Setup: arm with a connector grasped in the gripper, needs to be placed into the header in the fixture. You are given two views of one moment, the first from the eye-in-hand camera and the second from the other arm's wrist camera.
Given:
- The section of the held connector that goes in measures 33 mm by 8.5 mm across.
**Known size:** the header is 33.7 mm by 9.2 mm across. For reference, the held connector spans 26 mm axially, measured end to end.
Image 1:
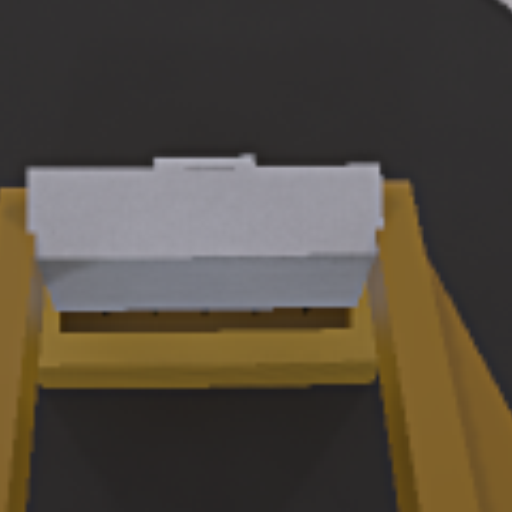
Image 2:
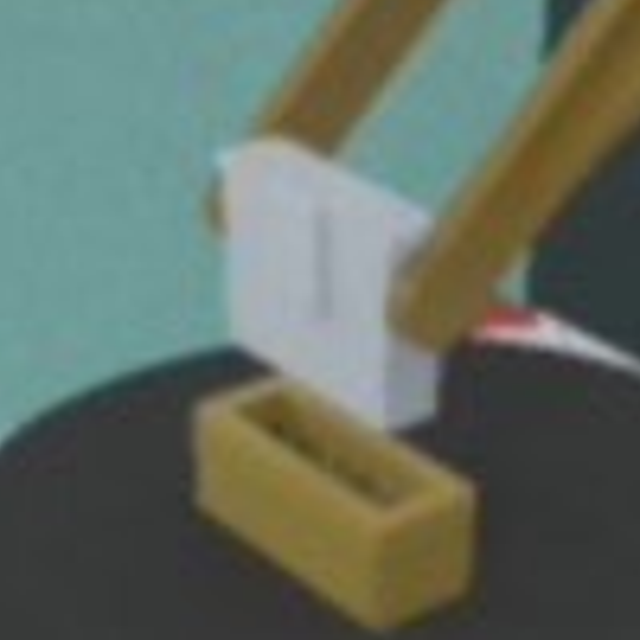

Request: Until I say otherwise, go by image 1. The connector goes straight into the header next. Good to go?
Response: Yes. It's lined up and straight, so slide it straight in.
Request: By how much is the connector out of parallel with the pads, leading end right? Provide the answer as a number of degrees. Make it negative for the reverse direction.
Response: 0
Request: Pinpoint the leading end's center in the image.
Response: x=205, y=272
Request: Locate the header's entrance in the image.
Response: x=205, y=293
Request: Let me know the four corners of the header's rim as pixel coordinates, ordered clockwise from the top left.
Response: x=59, y=256, x=349, y=252, x=352, y=328, x=59, y=333
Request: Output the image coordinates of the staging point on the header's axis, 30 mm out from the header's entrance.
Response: x=205, y=228
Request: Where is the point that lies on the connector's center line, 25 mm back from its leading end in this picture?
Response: x=205, y=214
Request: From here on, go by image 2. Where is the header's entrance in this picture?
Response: x=329, y=446
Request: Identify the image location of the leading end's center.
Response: x=329, y=376
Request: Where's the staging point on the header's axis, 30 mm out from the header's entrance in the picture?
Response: x=329, y=235
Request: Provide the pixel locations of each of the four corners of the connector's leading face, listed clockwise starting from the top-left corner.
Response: x=229, y=339, x=279, y=322, x=435, y=414, x=384, y=435
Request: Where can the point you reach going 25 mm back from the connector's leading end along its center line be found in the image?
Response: x=329, y=192
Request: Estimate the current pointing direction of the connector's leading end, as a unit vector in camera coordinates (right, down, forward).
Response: [0.00, 0.76, 0.66]
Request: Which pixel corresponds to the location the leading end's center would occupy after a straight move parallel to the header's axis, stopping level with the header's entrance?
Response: x=329, y=446
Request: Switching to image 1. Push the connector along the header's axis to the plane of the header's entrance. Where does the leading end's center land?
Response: x=205, y=293
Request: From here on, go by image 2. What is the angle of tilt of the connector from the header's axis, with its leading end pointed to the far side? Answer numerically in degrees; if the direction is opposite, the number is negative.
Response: 0
